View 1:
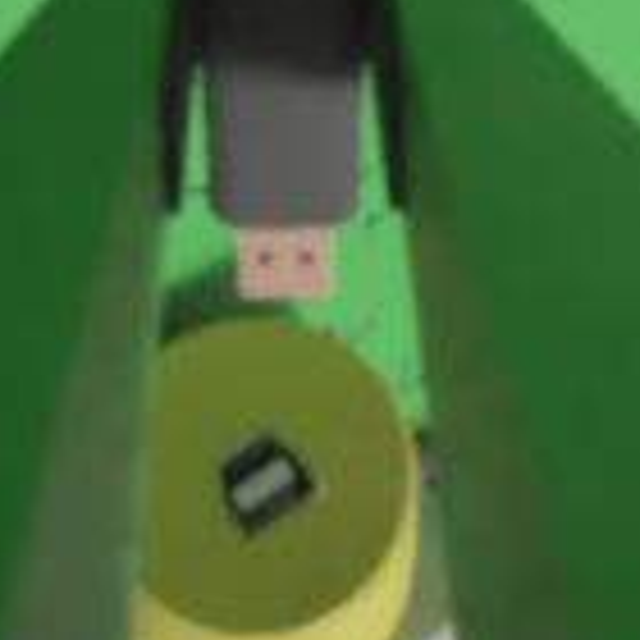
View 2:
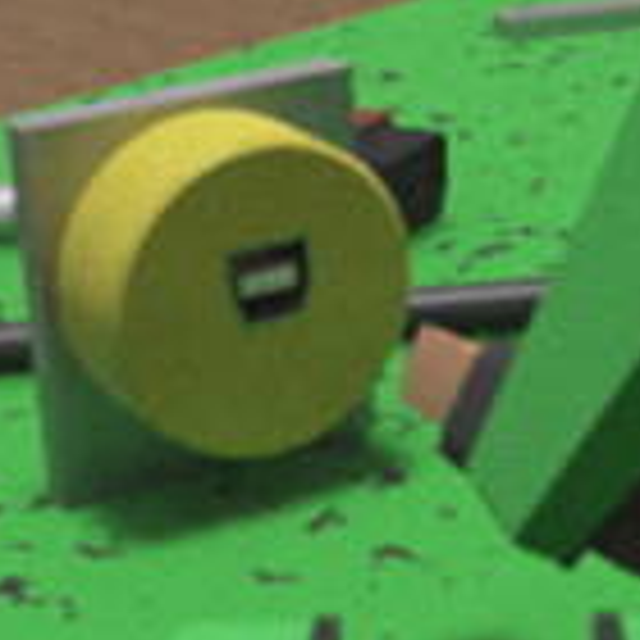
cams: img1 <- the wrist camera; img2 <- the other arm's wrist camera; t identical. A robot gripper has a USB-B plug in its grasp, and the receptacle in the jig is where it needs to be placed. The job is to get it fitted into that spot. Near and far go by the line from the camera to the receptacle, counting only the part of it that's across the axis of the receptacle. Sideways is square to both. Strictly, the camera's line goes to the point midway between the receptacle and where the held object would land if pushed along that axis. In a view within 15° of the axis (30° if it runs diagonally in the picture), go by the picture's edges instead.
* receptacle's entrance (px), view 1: (262,480)
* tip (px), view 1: (285,262)
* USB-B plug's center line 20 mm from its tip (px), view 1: (283,111)
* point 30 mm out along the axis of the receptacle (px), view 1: (256,306)
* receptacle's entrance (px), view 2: (271,282)
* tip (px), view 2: (438,374)
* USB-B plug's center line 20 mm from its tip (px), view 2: (562,444)
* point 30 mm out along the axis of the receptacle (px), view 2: (418,366)
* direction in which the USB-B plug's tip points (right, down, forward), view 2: [-0.52, -0.23, 0.82]
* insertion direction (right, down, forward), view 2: [-0.52, -0.23, 0.82]
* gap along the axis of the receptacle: 37.3 mm
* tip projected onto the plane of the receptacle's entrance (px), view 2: (251,268)
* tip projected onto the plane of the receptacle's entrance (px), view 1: (289,485)
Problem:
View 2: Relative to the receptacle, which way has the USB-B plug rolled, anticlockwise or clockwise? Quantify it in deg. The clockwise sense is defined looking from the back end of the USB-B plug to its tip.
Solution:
33 deg clockwise
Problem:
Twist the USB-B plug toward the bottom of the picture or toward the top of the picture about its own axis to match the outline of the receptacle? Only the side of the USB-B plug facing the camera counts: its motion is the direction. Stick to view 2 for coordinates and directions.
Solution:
down
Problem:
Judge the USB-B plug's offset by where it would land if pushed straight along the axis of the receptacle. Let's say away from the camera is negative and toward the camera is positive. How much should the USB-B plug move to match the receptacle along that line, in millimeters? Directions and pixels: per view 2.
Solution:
-2.9 mm
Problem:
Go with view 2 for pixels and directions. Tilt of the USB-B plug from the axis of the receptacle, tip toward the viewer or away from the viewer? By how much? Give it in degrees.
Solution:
0 deg
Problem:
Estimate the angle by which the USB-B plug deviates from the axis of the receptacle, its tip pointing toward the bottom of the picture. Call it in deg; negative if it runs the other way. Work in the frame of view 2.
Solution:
0
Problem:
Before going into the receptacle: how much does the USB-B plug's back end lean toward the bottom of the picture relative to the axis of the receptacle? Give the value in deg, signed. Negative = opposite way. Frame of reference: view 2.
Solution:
0
